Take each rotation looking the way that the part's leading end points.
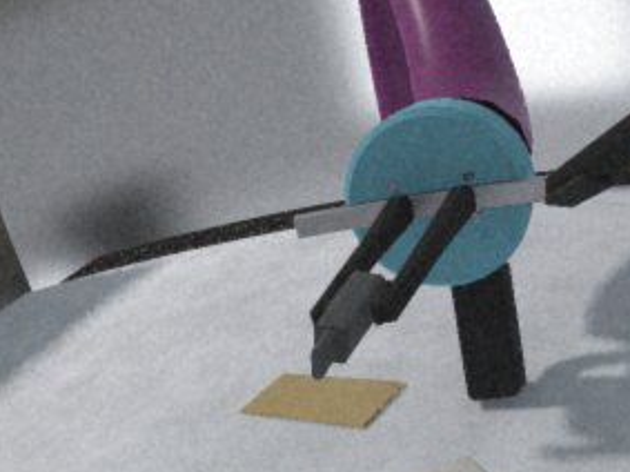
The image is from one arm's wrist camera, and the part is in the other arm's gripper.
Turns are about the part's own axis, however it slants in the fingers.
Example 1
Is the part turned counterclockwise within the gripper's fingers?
Yes
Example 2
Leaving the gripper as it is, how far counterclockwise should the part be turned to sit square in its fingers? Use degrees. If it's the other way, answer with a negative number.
-17
